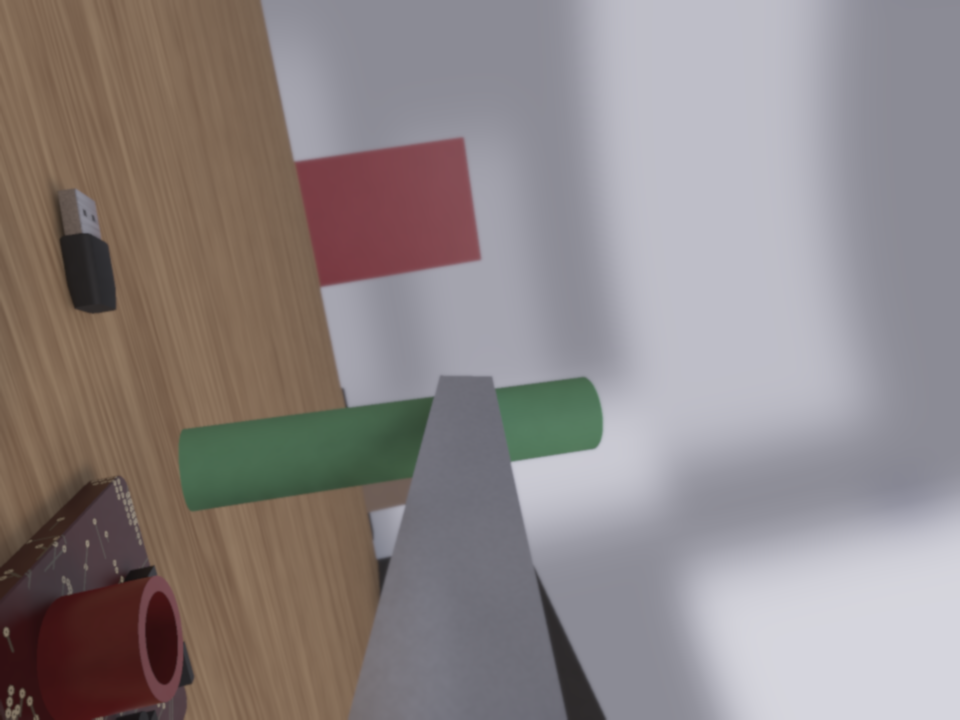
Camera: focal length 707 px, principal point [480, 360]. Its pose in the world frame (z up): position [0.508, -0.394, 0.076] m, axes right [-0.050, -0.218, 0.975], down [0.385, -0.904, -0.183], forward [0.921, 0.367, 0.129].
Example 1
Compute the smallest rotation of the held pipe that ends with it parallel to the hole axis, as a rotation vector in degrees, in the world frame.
[-2, -6, 0]
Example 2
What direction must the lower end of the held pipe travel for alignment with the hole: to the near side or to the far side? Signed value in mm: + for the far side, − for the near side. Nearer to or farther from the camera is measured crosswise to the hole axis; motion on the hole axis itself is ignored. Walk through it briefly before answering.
Tip at [188, 469], hole at [162, 636]
Gap along the axis ≈ 11.0 mm
Pushed straight in, it lands at [127, 481]
Its miss has a component of 16.3 px to the near side
Scale that way ≈ 2.0 px/mm
Offset = 16.3 / 2.0 = 8.2 mm
Answer: 8.2
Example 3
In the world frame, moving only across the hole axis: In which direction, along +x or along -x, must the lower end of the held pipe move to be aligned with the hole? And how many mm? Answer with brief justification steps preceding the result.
Move toward the bottom of the picture ≈ 29.5 mm, along [0.20, -0.98, 0.00]
Move to the far side ≈ 8.1 mm, along [0.98, 0.20, 0.00]
x: 29.5 × 0.2 + 8.1 × 0.98 = 13.8 mm
Answer: +x, 13.8 mm
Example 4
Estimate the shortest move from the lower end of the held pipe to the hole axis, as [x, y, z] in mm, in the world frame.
[13.8, -27.3, 0.0]
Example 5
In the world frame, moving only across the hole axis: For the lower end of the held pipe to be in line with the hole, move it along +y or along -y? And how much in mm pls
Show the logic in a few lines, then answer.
Move toward the bottom of the picture ≈ 29.5 mm, along [0.20, -0.98, 0.00]
Move to the far side ≈ 8.1 mm, along [0.98, 0.20, 0.00]
y: 29.5 × -0.98 + 8.1 × 0.2 = -27.3 mm
Answer: -y, 27.3 mm
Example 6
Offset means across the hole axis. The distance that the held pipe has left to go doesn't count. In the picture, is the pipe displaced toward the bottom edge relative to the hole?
No
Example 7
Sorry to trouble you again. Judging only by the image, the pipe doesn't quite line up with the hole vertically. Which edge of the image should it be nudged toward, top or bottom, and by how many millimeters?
Bottom, 29.5 mm
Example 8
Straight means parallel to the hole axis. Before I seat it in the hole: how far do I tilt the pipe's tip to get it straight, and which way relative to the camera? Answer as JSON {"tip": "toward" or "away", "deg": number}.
{"tip": "away", "deg": 5}
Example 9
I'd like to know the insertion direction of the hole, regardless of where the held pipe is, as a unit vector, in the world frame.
[0.00, 0.00, -1.00]
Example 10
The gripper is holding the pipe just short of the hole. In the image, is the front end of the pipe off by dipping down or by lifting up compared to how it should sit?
up
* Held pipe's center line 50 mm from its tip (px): [447, 432]
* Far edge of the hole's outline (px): [177, 629]
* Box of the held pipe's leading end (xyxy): [178, 429, 197, 511]
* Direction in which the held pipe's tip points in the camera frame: [-0.97, 0.12, -0.21]
